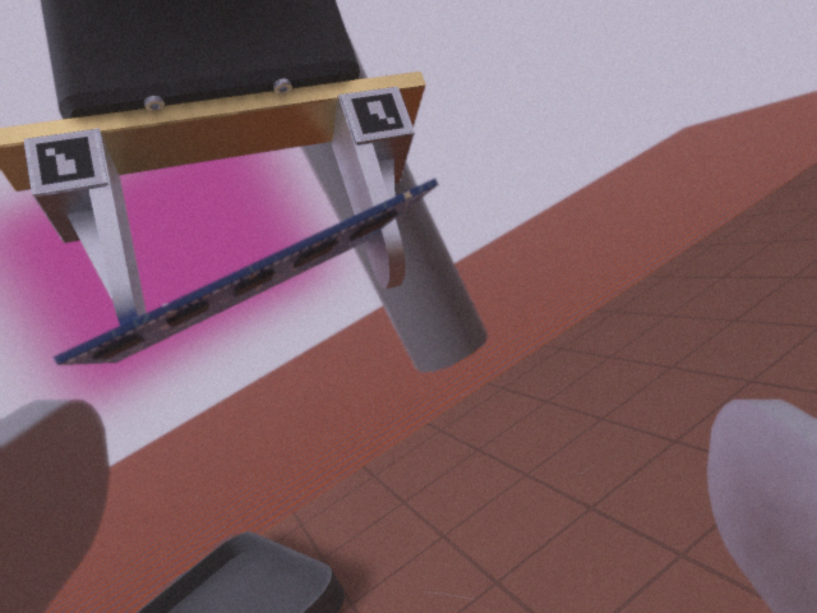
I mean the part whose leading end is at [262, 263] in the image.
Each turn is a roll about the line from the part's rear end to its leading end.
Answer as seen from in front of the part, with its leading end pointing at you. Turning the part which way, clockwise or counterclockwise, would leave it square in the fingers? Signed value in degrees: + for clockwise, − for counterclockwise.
14
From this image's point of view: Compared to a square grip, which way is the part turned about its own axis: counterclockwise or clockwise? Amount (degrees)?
14° counterclockwise
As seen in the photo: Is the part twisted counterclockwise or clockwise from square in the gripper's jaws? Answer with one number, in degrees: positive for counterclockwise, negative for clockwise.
14
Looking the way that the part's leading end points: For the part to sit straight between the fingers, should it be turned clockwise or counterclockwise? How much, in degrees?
14° counterclockwise
